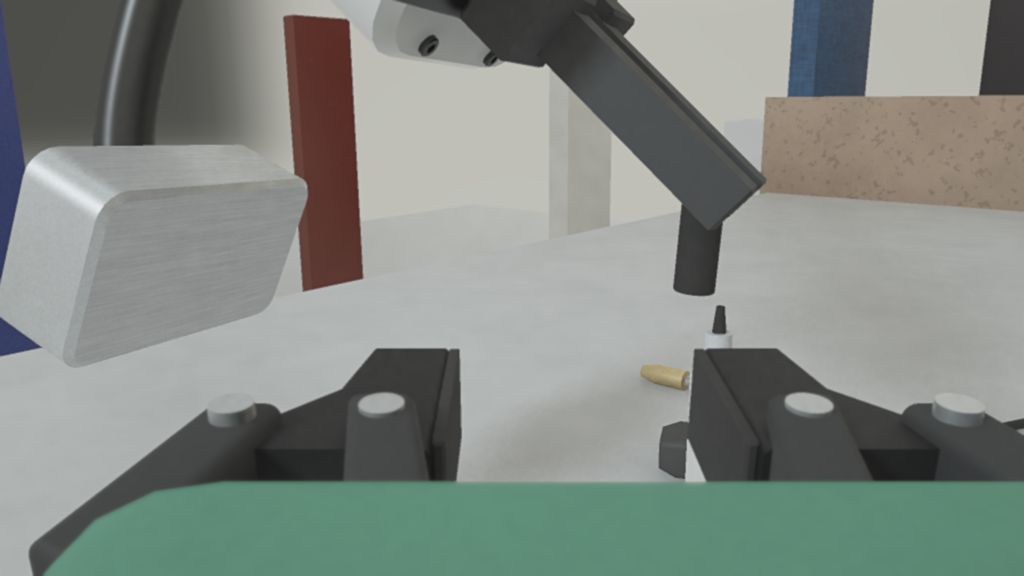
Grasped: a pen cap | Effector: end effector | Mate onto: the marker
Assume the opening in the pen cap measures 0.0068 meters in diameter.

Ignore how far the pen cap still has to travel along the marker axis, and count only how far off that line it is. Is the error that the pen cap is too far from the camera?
Yes

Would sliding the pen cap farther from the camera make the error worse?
Yes

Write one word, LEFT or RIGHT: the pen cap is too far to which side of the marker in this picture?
LEFT

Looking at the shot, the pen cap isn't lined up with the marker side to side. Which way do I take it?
Right

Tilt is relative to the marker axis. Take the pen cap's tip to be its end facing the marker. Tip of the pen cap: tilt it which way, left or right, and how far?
3.4° to the right
